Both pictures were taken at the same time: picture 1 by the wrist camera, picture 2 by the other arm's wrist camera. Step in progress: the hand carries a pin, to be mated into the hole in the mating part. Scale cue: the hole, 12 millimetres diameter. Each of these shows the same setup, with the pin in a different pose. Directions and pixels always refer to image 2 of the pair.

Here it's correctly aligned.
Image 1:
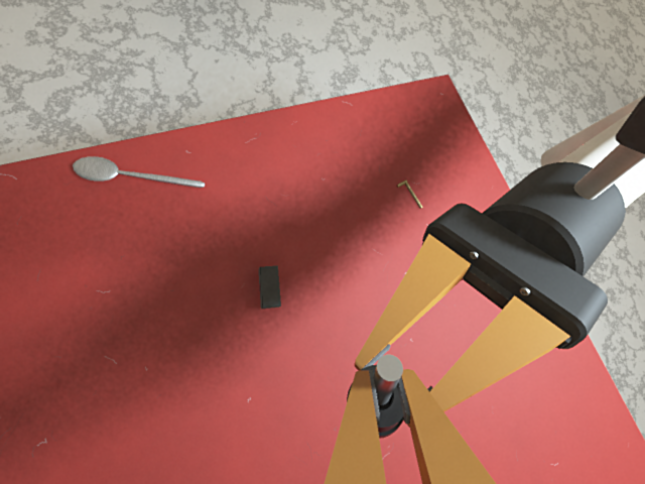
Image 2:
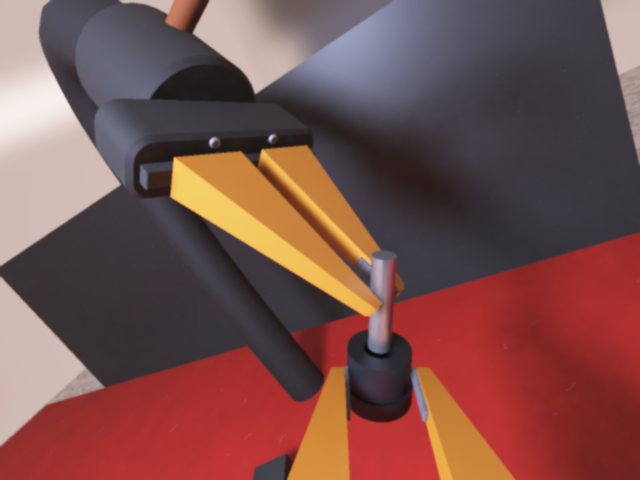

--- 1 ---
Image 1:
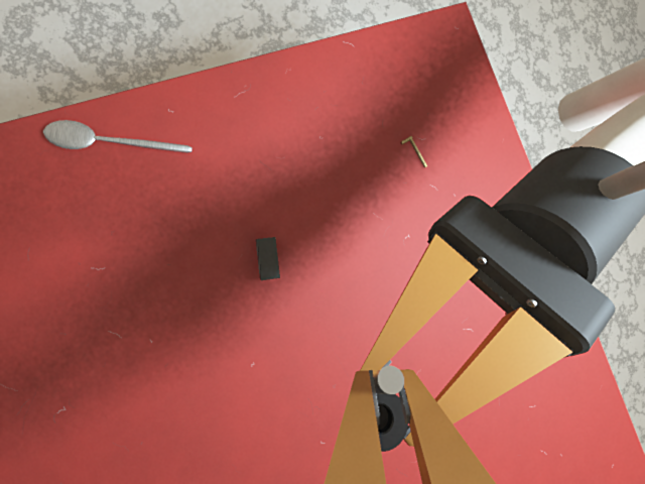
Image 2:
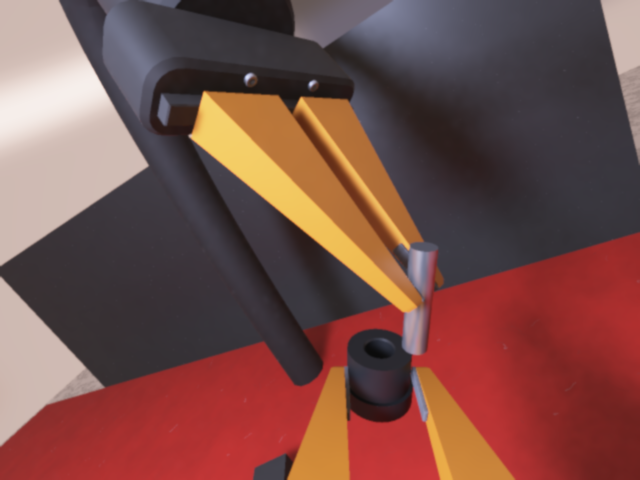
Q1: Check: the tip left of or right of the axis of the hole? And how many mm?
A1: right, 14 mm

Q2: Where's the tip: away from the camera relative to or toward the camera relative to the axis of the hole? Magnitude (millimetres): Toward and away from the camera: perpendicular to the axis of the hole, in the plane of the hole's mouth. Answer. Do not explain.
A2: toward, 7 mm

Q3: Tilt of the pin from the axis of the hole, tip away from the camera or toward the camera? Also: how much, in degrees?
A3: 0°
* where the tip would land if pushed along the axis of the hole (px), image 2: [413, 364]
